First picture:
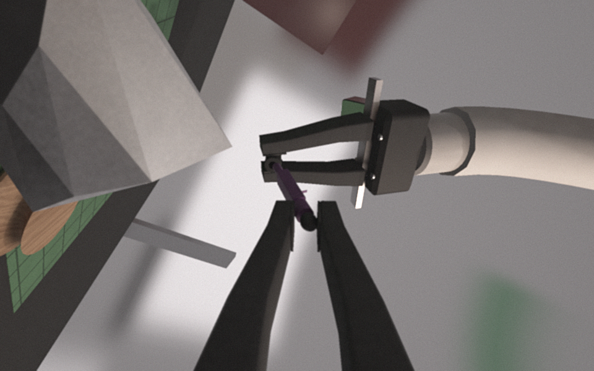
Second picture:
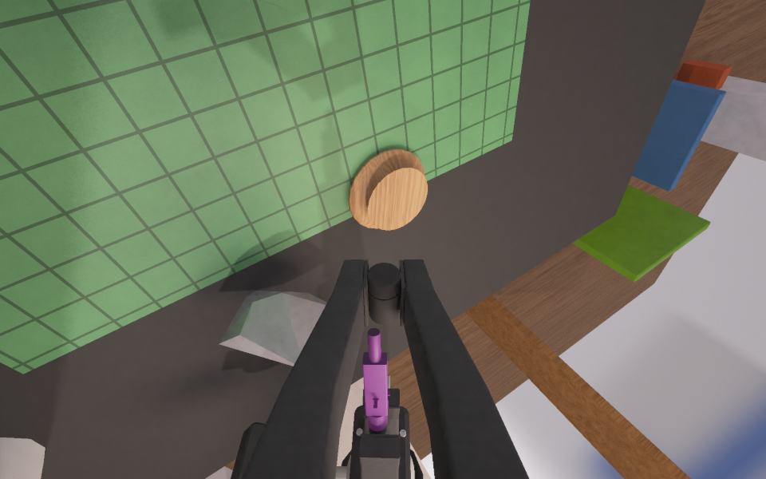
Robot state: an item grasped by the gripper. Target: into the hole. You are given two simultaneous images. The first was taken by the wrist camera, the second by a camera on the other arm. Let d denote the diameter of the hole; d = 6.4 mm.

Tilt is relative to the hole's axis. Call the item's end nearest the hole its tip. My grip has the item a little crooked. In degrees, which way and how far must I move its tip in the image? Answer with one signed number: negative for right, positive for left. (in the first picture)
-16.5°
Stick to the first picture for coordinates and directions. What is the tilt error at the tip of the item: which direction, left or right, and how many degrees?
Left, 16.5°
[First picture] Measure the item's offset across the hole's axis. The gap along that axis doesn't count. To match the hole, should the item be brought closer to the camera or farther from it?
Farther
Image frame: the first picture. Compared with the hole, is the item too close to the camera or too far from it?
Too close
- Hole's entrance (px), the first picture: (272, 165)
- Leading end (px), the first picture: (276, 166)
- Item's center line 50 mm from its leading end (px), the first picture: (300, 207)
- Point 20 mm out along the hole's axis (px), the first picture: (271, 178)
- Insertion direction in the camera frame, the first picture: [-0.05, -0.52, 0.85]
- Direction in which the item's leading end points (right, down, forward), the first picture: [-0.33, -0.51, 0.80]
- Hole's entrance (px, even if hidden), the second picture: (383, 312)
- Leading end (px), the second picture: (373, 332)
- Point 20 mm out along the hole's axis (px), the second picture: (383, 338)
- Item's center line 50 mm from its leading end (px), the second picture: (377, 411)
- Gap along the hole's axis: 10 mm
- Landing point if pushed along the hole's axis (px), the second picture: (373, 318)
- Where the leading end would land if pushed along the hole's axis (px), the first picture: (276, 160)
